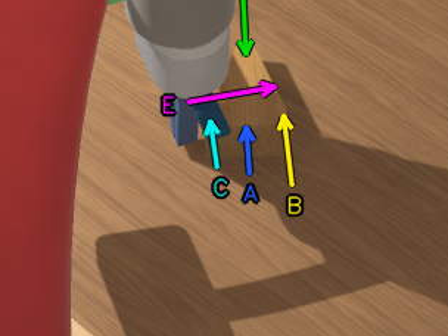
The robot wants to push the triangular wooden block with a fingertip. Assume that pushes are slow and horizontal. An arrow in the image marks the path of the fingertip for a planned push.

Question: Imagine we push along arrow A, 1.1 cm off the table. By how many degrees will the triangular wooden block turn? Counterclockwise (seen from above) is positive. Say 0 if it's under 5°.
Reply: 0
